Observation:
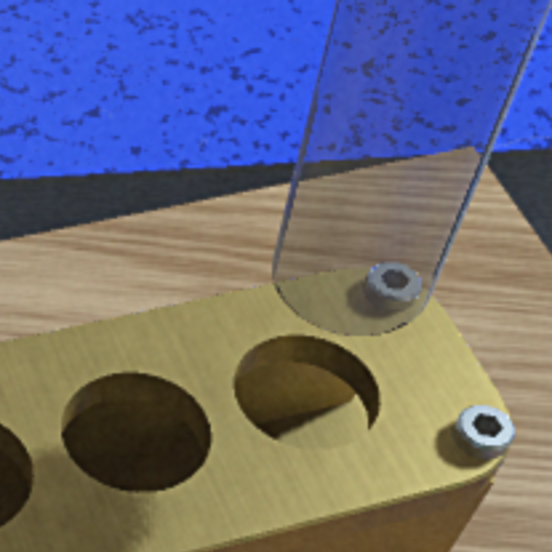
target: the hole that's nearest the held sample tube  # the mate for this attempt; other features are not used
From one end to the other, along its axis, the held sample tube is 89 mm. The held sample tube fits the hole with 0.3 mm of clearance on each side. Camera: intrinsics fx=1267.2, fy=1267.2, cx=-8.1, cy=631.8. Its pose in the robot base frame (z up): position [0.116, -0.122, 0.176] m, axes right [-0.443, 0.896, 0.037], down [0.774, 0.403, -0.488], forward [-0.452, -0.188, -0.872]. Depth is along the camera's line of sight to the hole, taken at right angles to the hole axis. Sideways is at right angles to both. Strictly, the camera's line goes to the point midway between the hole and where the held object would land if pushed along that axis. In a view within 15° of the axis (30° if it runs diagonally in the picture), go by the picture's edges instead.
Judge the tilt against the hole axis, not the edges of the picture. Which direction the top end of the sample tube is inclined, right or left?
It is inclined to the left.
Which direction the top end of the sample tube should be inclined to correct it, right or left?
It should be inclined to the right.
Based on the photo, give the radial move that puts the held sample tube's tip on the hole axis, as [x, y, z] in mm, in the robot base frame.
[0.0, 0.0, 0.0]
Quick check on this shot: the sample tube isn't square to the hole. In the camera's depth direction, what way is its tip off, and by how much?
Away from the camera, 3°
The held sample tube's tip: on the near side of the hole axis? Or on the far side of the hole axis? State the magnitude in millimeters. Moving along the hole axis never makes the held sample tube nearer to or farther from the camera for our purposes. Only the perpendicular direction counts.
0 mm
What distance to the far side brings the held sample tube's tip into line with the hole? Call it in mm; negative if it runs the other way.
0
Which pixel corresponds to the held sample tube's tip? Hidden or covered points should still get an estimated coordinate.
(349, 280)
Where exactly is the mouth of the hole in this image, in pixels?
(306, 390)
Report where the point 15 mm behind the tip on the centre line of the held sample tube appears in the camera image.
(386, 167)
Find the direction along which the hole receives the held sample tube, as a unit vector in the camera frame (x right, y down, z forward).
[-0.04, 0.49, 0.87]
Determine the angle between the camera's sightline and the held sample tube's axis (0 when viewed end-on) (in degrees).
44
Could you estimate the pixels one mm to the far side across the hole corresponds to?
6.5
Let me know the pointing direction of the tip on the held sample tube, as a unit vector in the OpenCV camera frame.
[0.02, 0.45, 0.89]
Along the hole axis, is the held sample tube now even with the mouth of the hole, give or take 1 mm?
No
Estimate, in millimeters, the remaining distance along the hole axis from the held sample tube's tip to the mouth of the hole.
18 mm
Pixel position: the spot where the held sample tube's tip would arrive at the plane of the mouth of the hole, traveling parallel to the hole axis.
(307, 390)
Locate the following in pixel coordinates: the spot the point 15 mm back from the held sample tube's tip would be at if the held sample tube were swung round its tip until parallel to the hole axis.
(395, 163)
